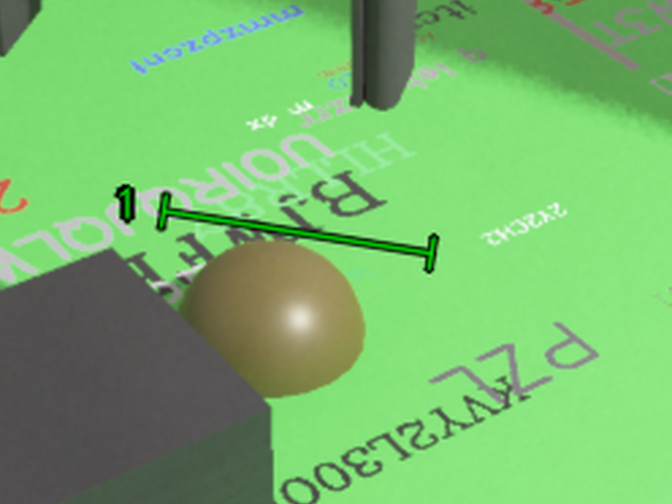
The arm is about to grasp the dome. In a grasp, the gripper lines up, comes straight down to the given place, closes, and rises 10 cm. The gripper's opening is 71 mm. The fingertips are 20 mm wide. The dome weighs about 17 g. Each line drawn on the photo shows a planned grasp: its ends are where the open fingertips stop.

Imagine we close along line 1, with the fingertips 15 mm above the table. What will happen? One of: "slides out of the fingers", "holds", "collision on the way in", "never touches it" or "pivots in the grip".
slides out of the fingers
